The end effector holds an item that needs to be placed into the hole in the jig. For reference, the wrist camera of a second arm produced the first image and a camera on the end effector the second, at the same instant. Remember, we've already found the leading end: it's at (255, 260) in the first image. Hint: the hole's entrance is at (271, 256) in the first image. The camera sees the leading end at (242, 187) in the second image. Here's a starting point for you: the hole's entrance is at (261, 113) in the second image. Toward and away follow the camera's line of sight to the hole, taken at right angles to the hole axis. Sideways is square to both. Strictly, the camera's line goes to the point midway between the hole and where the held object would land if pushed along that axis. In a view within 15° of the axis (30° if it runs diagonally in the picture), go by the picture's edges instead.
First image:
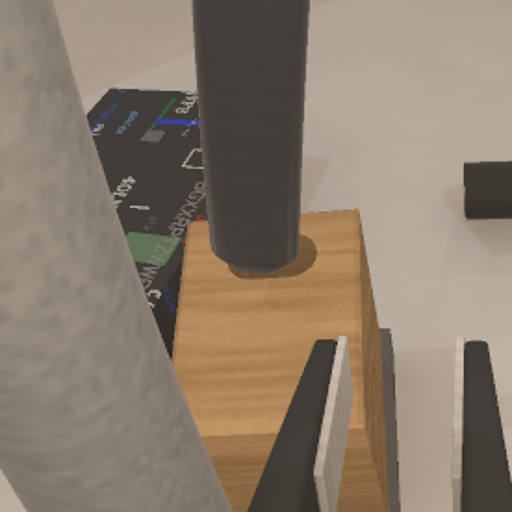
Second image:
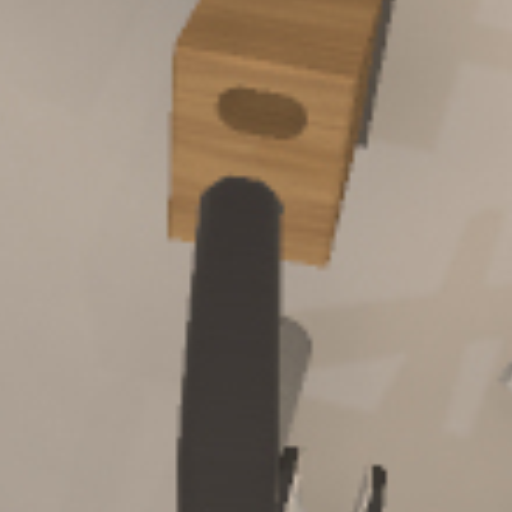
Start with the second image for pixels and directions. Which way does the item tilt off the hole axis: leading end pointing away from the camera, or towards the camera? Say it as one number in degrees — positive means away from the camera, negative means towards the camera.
0
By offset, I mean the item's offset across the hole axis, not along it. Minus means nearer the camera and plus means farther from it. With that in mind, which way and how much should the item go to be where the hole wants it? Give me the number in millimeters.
-8 mm
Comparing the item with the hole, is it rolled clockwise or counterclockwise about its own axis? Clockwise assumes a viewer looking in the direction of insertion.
clockwise
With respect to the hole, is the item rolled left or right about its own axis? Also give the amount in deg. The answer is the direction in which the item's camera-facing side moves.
6° right
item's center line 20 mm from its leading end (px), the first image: (252, 175)
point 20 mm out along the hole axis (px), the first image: (248, 174)
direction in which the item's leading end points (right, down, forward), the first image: [-0.17, 0.64, 0.75]
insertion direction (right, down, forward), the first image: [0.01, 0.67, 0.75]
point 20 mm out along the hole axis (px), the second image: (233, 189)
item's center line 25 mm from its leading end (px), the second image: (235, 303)
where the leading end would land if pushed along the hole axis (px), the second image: (255, 152)
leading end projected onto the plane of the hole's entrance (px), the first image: (267, 296)
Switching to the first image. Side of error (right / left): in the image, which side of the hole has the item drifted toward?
Left
